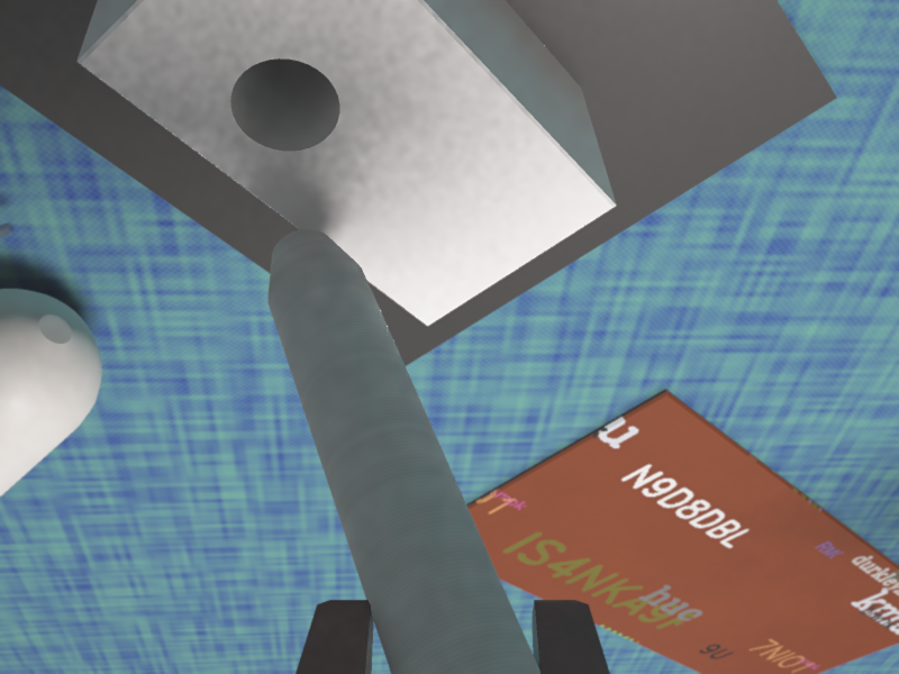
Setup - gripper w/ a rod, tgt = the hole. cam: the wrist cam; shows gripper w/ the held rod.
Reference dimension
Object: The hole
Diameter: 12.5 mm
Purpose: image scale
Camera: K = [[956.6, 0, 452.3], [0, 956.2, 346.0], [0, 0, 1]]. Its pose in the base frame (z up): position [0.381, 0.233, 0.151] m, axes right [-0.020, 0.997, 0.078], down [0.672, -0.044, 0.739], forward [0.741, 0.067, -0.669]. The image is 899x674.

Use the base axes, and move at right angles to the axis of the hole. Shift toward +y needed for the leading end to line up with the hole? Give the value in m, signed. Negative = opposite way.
0.000
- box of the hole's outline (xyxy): [230, 58, 339, 150]
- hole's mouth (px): [285, 106]
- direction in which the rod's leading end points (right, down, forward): [-0.34, -0.69, 0.64]
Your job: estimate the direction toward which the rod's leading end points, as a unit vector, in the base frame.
[0.02, -0.27, -0.96]
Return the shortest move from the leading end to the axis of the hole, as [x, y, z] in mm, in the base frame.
[-18.3, -0.4, 0.0]
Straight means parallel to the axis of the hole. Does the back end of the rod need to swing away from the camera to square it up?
Yes
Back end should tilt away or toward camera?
away
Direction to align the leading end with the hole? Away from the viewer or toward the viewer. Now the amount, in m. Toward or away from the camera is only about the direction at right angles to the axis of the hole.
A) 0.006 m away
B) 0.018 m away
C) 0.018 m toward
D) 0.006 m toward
C
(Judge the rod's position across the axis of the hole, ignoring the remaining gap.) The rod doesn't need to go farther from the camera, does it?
No, it doesn't.
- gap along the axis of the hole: 0.005 m
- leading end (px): [303, 254]
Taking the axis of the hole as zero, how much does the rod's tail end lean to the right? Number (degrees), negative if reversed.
15
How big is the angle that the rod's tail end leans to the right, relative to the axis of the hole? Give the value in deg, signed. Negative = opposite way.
15
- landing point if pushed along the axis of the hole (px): [304, 227]
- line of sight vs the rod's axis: 42°
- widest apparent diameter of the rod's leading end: 63 px
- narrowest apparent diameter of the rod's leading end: 47 px
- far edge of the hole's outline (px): [284, 150]
